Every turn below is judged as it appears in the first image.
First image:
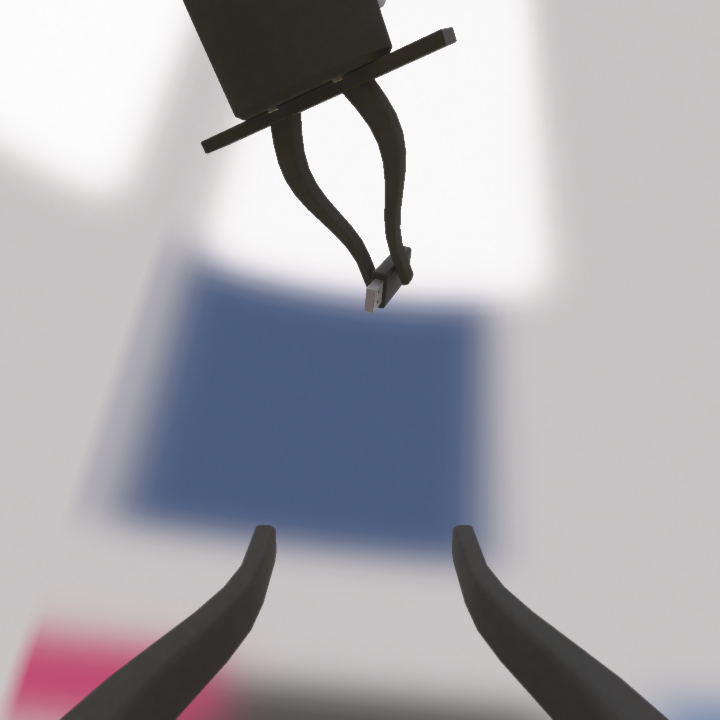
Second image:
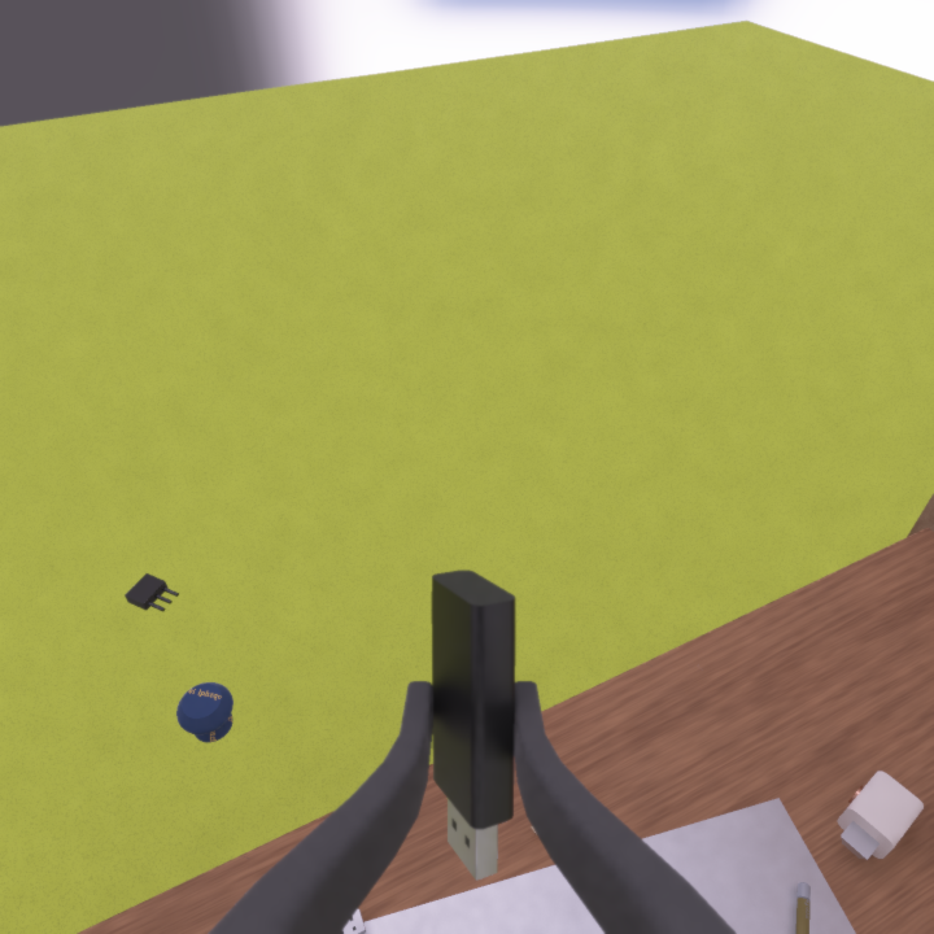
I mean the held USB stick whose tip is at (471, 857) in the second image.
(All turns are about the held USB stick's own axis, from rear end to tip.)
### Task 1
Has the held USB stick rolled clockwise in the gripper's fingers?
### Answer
Yes

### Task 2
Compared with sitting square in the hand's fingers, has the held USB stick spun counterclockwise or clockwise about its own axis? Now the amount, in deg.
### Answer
Clockwise, 27°

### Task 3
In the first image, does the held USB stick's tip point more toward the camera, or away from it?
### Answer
Toward
